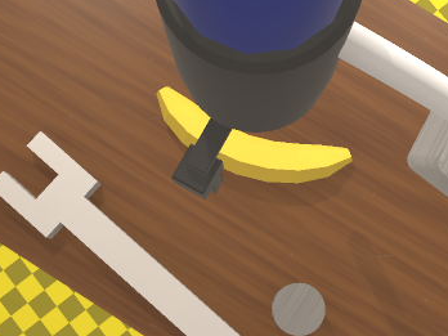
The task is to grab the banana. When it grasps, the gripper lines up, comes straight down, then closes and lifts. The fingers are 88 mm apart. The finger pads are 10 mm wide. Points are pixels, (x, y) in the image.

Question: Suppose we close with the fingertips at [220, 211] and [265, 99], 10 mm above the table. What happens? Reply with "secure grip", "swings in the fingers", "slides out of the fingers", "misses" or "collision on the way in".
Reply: secure grip
